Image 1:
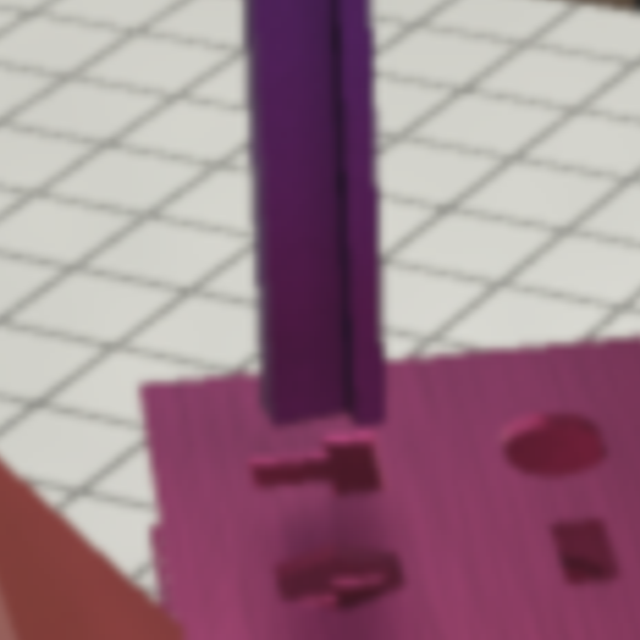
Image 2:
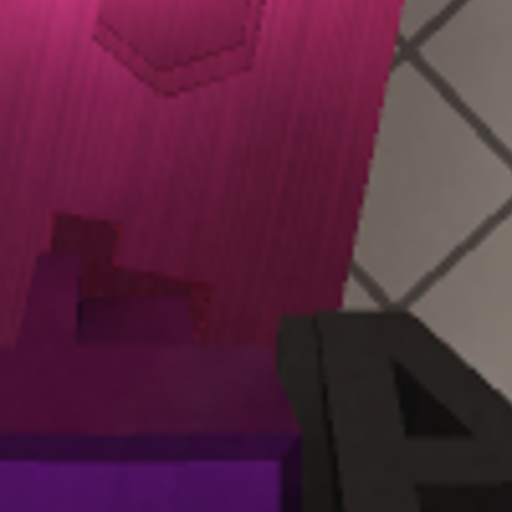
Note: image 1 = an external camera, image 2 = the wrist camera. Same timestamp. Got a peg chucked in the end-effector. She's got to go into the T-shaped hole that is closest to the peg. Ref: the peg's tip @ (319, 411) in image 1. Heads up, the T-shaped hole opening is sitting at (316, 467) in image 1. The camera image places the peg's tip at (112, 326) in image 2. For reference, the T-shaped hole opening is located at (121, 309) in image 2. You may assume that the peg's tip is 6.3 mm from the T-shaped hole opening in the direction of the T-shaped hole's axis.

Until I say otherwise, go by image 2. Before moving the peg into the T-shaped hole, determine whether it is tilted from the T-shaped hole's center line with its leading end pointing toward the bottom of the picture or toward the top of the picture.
Down
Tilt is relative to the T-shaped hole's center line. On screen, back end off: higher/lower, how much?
Higher, 5°
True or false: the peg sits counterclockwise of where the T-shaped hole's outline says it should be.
True.
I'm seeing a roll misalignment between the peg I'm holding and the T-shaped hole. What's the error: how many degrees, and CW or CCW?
11° CCW
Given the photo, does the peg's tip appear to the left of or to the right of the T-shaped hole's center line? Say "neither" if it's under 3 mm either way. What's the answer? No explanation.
neither
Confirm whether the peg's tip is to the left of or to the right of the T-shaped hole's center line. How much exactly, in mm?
1 mm left
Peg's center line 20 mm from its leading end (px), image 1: (312, 236)
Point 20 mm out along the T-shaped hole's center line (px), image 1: (305, 288)
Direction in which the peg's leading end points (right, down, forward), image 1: [0.00, 0.90, 0.43]
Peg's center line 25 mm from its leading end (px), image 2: (112, 379)
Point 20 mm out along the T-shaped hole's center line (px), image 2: (121, 370)
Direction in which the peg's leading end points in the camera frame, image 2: [0.00, 0.13, 0.99]
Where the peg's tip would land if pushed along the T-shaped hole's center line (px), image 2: (112, 308)
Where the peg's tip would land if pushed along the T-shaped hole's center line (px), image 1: (322, 467)
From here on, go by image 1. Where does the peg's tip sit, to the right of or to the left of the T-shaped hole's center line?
Right
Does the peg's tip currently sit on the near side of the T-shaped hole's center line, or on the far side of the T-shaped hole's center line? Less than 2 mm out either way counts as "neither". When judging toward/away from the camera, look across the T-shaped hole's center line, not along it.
neither
